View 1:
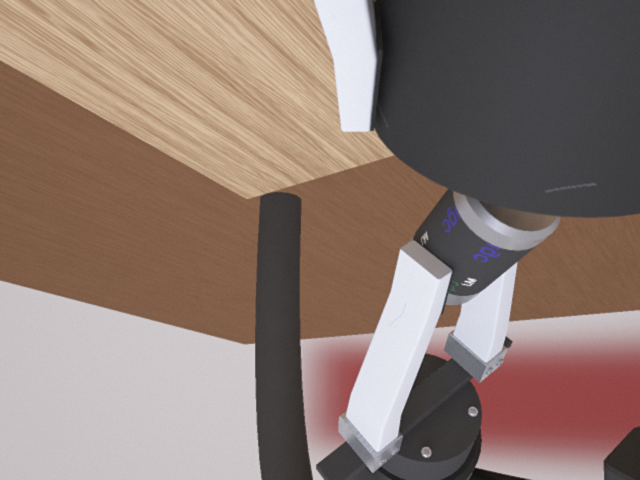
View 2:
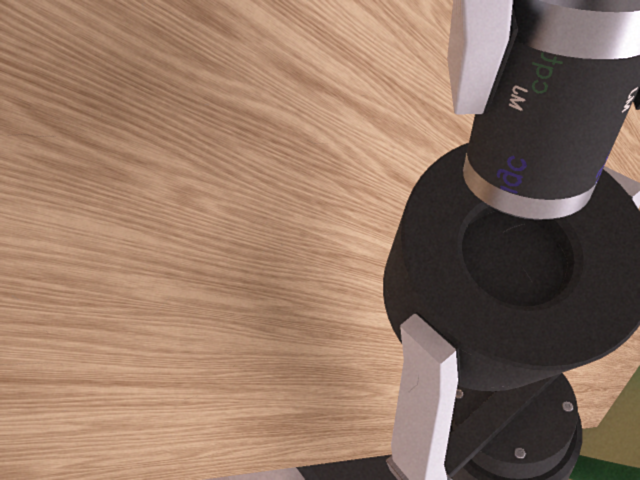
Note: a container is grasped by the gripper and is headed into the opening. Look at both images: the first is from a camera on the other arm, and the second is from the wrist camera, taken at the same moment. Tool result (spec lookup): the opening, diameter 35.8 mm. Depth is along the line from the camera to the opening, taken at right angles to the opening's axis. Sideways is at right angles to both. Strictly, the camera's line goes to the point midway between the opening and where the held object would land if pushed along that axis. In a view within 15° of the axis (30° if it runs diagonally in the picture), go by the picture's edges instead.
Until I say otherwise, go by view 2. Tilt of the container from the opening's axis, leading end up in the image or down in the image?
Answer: Down

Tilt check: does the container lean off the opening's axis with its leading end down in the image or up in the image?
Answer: Down

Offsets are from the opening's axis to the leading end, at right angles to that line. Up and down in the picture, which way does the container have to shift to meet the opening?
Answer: Down
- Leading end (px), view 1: x=515, y=189
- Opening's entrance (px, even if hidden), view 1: x=549, y=121
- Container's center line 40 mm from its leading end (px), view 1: x=457, y=251
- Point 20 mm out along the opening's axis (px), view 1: x=529, y=187
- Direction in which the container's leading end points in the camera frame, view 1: [0.22, -0.48, -0.85]
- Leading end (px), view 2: x=523, y=183
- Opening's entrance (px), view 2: x=520, y=250
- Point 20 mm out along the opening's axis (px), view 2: x=544, y=224
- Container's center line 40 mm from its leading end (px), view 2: x=570, y=39
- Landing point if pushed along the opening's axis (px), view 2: x=491, y=226
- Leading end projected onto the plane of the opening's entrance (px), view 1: x=541, y=101

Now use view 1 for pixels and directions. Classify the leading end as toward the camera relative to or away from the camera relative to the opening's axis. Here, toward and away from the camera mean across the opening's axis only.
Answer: Away

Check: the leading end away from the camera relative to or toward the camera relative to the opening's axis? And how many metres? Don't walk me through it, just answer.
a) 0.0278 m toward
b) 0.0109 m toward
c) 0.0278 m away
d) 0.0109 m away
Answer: d
